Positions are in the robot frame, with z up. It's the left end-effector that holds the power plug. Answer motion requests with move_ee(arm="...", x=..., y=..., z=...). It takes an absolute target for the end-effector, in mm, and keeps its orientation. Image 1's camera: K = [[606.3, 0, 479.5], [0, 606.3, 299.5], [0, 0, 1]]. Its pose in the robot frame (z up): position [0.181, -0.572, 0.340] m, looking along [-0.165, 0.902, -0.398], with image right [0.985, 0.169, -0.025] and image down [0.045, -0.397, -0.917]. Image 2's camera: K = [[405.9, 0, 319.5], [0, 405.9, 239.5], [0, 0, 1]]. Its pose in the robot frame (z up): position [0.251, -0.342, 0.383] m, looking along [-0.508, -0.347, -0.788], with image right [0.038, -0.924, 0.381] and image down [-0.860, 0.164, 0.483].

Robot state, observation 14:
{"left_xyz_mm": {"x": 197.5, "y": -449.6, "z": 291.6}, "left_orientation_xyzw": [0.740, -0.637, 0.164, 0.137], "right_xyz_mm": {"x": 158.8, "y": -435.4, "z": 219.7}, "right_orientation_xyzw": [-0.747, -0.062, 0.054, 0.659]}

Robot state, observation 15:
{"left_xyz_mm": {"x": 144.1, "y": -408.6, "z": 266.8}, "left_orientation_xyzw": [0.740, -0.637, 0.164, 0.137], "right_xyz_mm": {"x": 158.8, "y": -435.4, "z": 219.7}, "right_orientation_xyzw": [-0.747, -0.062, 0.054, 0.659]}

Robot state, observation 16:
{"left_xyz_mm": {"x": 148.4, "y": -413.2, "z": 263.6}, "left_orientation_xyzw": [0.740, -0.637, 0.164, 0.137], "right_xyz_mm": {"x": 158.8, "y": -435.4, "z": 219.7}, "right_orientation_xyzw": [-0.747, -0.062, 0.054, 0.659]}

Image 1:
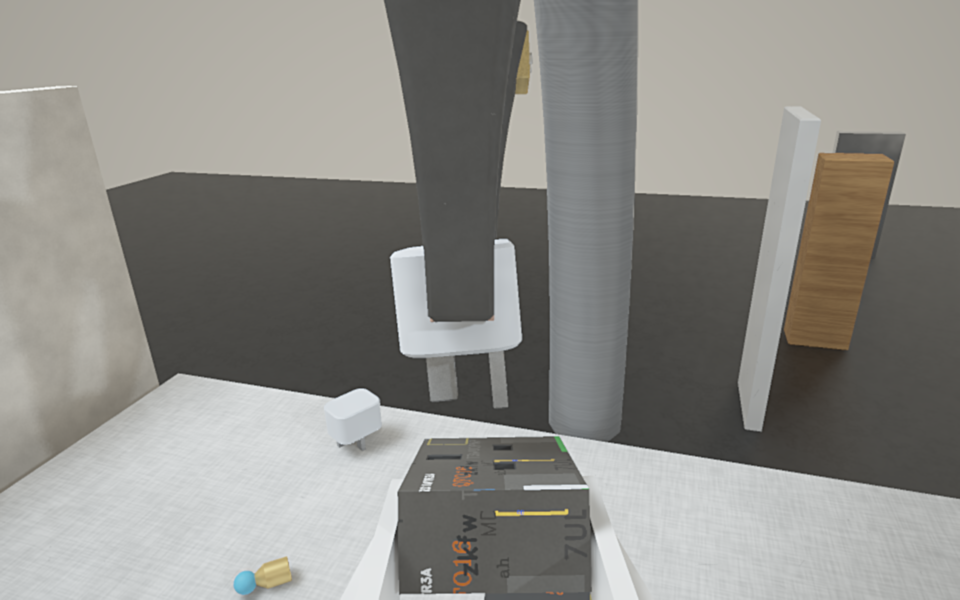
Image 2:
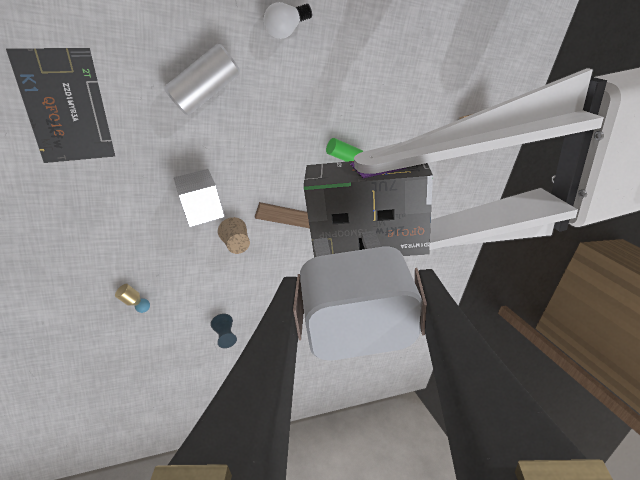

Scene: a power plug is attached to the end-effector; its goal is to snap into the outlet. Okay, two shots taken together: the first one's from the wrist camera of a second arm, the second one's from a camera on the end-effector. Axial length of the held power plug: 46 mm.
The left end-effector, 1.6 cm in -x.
move_ee(arm="left", x=132.4, y=-413.2, z=263.6)
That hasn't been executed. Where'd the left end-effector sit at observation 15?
{"x": 144.1, "y": -408.6, "z": 266.8}
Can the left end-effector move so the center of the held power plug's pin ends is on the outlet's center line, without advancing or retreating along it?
move_ee(arm="left", x=150.1, y=-421.6, z=267.5)
